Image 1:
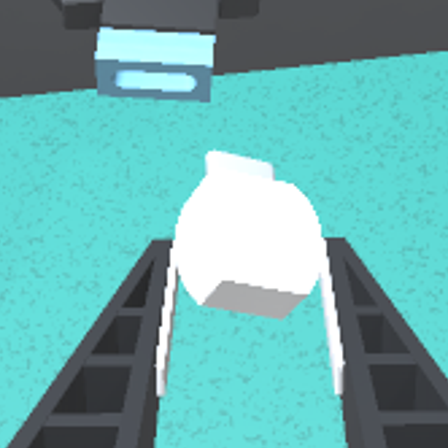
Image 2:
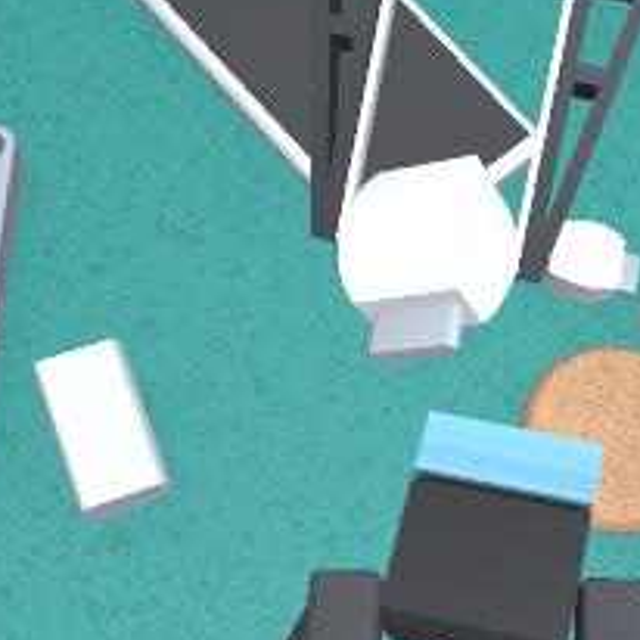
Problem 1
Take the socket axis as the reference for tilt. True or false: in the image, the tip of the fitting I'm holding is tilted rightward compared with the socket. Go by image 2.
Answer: True
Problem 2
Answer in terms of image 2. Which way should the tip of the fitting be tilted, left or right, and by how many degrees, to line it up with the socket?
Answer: Left, 6 degrees
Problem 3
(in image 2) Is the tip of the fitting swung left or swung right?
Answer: It's swung right.
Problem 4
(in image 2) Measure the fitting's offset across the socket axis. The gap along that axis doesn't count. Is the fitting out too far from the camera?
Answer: Yes
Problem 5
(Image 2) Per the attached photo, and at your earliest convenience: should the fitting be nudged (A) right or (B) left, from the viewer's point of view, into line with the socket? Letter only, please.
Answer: A
